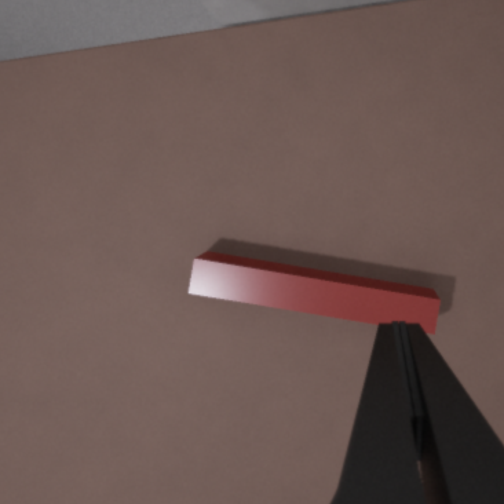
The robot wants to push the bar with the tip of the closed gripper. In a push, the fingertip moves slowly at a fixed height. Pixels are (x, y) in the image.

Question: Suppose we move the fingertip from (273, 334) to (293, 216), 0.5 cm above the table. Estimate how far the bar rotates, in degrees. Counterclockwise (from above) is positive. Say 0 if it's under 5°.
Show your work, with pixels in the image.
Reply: In the image, it goes mostly up.
The center of mass is at (315, 290).
The push's line passes left of the center of mass.
Pushing up, left of the center of mass, turns it clockwise.
Answer: -41
